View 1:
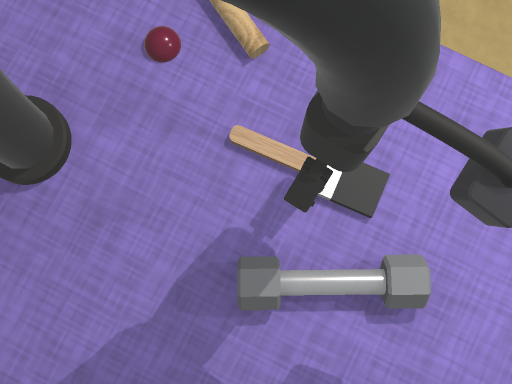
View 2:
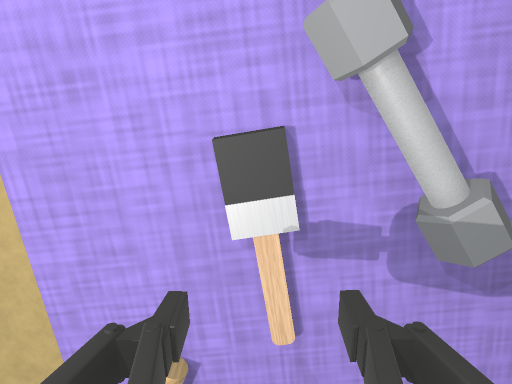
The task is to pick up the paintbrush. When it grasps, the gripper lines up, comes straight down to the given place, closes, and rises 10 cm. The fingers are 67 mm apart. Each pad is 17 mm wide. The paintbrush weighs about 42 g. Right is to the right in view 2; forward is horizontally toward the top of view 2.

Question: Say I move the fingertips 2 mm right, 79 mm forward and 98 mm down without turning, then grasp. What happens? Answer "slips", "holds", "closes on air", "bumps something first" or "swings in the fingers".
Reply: closes on air

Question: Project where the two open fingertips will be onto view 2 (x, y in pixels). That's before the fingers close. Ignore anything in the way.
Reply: (214, 110) and (318, 109)

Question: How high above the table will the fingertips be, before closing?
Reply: 6 mm
